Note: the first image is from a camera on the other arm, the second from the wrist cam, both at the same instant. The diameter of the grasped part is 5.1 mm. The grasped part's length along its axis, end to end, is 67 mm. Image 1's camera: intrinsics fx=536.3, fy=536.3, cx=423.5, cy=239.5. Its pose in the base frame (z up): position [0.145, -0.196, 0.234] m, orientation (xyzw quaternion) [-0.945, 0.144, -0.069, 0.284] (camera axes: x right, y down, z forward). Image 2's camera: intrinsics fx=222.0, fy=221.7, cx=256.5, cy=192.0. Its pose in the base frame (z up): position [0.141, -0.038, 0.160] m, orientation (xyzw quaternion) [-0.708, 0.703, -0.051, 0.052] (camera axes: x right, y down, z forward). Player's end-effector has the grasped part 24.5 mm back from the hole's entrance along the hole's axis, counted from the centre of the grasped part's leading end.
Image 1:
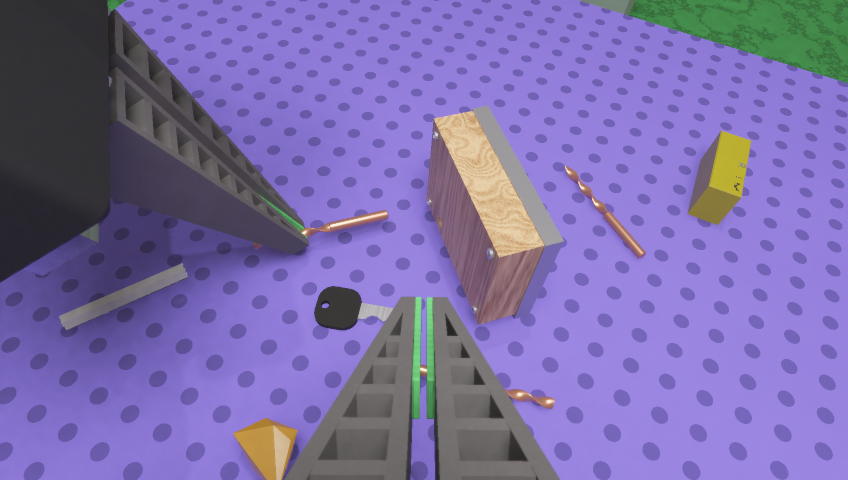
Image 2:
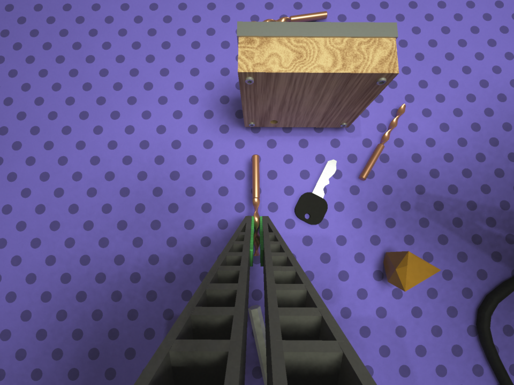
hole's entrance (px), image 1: (440,222)
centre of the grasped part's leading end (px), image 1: (387,214)
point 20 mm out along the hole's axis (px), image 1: (402,231)
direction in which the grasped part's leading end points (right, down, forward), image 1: [0.94, -0.23, 0.25]
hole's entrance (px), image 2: (273,122)
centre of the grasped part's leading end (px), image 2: (255,155)
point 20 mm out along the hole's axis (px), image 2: (274,149)
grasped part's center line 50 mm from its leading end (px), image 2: (256,228)
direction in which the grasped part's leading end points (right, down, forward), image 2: [-0.01, -0.98, 0.18]
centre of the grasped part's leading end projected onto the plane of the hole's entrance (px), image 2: (255,122)
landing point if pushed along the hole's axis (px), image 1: (432,203)

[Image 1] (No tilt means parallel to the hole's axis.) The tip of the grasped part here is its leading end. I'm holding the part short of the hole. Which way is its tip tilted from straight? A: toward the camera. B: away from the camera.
B

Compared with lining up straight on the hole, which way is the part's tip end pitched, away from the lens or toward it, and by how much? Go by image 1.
Away from the lens, 2°

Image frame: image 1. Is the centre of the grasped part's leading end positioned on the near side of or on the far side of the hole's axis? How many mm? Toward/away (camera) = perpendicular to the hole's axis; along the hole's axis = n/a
far side, 7.7 mm

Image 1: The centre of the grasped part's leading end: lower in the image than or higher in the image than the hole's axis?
higher

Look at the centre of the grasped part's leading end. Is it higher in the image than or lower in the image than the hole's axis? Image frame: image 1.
higher
